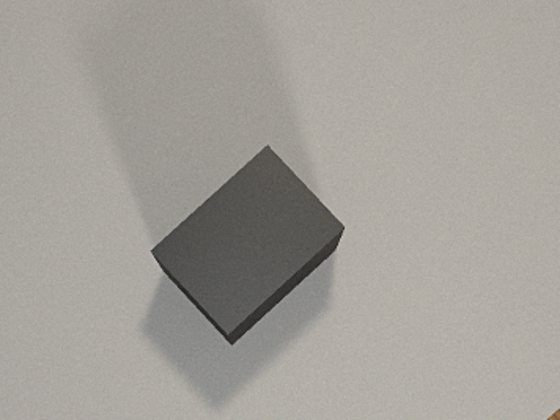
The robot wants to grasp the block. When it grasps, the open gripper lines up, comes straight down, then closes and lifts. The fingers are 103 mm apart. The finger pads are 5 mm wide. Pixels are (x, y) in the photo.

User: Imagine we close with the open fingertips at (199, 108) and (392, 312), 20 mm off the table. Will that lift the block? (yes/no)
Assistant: yes
